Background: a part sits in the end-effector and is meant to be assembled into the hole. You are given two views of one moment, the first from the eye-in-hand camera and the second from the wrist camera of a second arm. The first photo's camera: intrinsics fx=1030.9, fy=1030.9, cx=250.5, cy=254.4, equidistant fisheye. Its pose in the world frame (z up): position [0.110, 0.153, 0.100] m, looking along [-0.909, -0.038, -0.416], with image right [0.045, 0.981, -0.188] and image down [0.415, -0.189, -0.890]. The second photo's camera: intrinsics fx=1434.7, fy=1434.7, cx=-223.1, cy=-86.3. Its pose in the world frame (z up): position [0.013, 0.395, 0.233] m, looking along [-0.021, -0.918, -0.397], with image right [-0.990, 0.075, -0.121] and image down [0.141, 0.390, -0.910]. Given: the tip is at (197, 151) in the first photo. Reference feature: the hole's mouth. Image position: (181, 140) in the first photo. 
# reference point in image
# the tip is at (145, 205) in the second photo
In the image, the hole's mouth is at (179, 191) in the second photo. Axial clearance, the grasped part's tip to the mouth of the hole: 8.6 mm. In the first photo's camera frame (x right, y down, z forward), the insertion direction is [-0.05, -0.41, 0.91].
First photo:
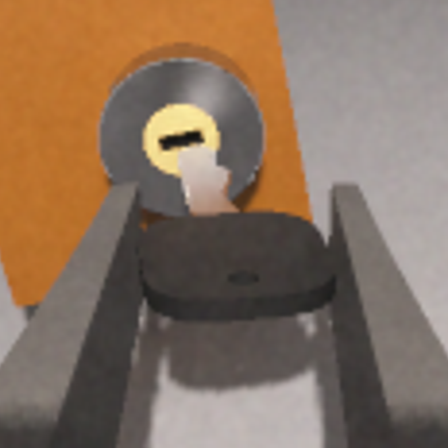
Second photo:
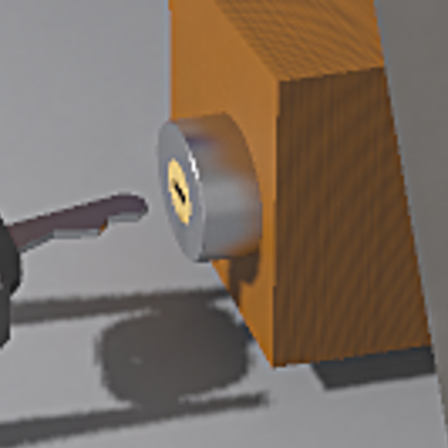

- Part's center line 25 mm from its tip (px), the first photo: (216, 208)
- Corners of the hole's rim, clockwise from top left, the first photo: (157, 137), (201, 128), (204, 142), (160, 151)
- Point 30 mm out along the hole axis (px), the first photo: (177, 199)
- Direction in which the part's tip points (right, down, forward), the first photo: [-0.17, -0.44, 0.88]
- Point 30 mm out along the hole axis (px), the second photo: (44, 211)
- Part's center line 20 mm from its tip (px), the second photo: (58, 229)
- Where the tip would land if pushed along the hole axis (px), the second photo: (184, 199)
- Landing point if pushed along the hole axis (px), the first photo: (197, 137)
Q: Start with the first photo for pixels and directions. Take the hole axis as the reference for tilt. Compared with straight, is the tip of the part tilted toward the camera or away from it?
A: The tip is tilted 2° toward the camera.
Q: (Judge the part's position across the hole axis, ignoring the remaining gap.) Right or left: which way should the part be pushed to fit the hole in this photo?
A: It should be pushed to the left.
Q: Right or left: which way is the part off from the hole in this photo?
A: It's off to the right.
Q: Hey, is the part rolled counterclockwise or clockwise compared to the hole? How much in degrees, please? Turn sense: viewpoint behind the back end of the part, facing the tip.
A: 11 degrees clockwise
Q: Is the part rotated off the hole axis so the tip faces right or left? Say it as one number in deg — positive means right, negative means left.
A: -7
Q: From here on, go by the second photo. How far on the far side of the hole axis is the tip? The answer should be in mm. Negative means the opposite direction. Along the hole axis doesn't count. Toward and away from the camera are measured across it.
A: -2.5
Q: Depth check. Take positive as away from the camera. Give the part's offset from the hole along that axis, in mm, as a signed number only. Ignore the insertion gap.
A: -2.5
